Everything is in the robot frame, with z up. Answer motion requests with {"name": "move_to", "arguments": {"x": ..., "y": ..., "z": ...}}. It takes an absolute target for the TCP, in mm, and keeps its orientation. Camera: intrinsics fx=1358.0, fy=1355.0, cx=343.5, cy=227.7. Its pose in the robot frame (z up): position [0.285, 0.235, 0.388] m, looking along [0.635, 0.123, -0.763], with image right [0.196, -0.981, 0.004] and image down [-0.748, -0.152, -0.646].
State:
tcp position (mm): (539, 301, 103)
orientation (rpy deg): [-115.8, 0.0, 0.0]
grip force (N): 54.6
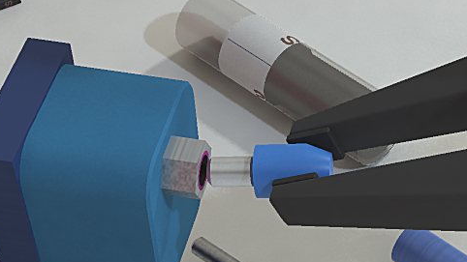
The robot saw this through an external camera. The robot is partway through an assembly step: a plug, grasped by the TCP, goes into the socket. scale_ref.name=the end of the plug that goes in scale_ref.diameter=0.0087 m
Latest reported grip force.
54.6 N
